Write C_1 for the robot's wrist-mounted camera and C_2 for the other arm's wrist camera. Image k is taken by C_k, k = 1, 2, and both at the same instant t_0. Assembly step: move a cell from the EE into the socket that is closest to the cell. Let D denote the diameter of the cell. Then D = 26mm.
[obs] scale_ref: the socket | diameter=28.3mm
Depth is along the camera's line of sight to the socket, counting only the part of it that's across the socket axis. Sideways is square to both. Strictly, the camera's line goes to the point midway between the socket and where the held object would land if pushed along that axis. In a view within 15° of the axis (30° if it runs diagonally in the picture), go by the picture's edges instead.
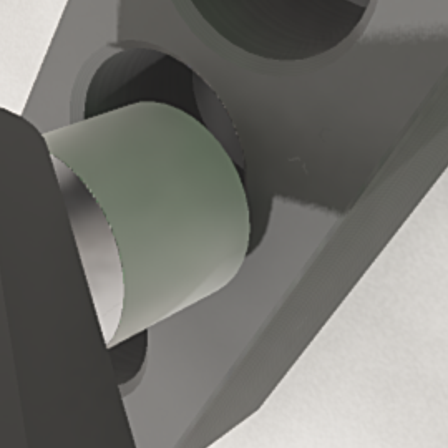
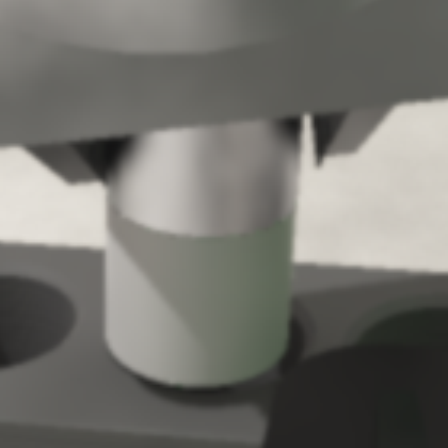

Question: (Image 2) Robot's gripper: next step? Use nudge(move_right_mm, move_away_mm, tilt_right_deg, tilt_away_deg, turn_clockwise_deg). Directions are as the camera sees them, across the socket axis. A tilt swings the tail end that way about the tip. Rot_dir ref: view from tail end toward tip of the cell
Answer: nudge(2.1, 6.5, -4, 0, 0)

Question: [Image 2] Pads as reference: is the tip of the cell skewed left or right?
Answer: left
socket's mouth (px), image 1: [151, 150]
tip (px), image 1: [167, 197]
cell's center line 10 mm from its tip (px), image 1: [116, 219]
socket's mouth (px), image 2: [211, 331]
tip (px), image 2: [197, 336]
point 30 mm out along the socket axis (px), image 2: [203, 149]
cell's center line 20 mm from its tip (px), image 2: [201, 213]
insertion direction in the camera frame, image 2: [-0.01, 0.83, 0.56]
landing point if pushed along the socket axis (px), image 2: [198, 356]
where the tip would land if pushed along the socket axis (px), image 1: [184, 188]
